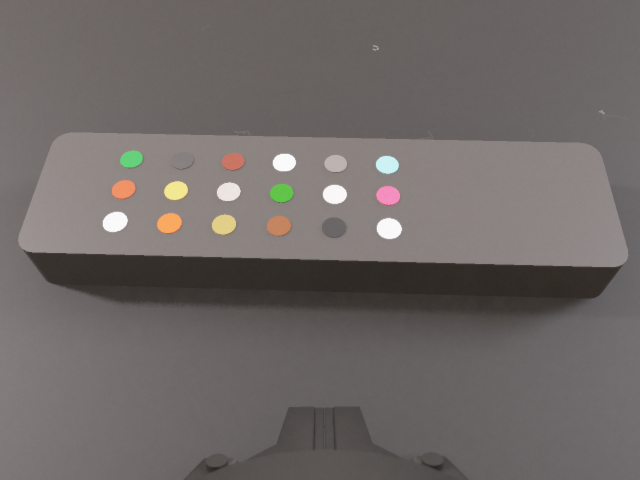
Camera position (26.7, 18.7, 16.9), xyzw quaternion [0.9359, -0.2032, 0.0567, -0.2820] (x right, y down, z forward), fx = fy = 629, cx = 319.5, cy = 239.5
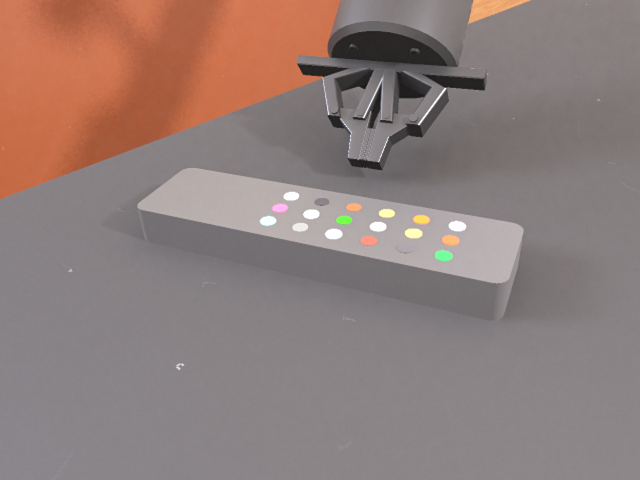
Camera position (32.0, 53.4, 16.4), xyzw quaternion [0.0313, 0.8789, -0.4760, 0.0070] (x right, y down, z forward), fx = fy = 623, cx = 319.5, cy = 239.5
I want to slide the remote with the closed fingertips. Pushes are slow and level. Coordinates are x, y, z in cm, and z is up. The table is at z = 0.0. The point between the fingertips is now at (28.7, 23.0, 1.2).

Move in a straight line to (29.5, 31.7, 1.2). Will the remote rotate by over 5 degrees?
Yes.

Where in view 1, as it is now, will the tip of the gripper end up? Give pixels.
(234, 172)

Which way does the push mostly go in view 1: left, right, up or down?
up
